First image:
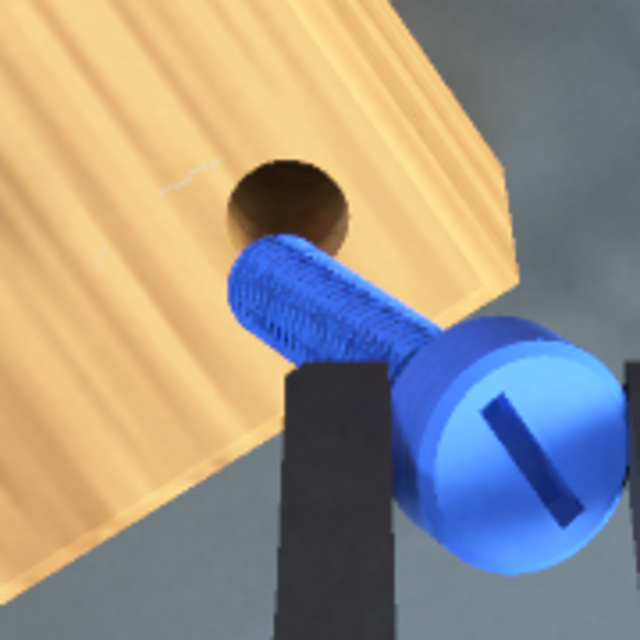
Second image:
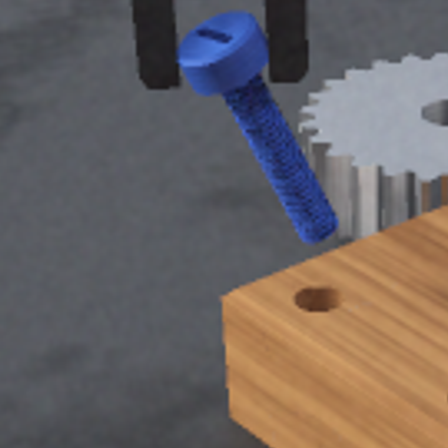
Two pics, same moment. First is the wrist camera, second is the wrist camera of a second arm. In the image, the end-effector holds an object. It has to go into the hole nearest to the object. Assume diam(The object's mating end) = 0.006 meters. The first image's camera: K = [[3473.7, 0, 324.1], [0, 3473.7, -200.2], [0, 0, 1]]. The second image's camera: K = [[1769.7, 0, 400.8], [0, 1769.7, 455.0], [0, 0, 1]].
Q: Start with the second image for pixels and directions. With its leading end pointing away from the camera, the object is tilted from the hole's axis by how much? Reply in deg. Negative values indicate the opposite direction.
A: 6
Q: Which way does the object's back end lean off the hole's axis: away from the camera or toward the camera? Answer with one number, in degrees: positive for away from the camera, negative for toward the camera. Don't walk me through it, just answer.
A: -6
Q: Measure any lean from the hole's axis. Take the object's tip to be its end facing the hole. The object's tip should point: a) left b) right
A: a
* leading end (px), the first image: (273, 283)
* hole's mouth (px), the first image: (287, 218)
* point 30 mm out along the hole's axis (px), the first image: (280, 423)
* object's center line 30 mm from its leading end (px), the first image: (507, 443)
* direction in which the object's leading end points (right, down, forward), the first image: [-0.39, -0.13, 0.91]
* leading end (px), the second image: (320, 230)
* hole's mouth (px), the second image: (318, 299)
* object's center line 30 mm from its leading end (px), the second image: (223, 53)
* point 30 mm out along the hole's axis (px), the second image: (310, 102)
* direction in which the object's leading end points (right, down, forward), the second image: [0.38, 0.68, 0.63]
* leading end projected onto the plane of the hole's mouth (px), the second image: (323, 299)
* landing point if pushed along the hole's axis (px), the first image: (276, 216)
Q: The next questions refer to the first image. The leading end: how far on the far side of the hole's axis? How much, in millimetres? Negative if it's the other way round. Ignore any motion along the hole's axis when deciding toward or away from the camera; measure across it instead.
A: -0.1
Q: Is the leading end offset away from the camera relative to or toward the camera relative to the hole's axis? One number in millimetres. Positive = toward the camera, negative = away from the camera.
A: 0.1
